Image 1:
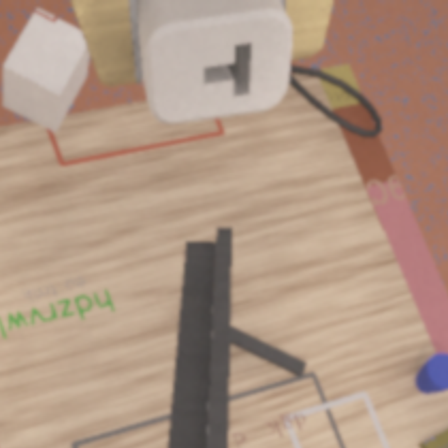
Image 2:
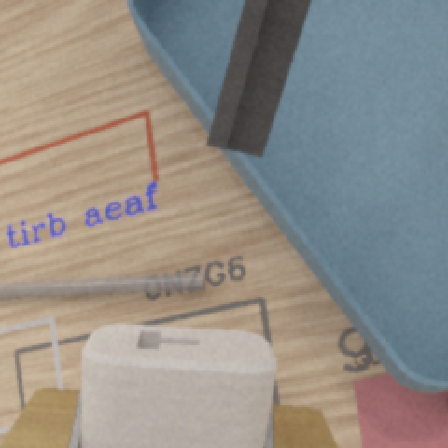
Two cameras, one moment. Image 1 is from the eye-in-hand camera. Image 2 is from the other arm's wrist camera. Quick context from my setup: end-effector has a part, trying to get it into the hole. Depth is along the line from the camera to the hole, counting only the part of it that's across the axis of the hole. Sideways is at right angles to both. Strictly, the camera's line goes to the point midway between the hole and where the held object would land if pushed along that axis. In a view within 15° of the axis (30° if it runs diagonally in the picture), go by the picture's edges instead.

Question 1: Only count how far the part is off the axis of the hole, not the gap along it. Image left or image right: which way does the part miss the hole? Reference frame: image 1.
Image left
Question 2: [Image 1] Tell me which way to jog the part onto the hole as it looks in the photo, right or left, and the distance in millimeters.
Right, 12 millimeters
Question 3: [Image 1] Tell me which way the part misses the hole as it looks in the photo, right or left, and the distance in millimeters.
Left, 12 millimeters
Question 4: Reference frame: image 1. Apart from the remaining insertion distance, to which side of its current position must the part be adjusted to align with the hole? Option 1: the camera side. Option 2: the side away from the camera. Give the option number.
1
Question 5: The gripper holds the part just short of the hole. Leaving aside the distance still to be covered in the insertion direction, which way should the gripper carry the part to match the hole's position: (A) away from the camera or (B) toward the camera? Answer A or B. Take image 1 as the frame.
B
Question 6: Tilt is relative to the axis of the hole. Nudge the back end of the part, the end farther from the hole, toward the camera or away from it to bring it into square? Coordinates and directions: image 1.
Away from it
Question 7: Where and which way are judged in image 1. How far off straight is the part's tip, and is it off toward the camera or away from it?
5°, away from the camera
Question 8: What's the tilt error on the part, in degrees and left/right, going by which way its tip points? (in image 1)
10° right
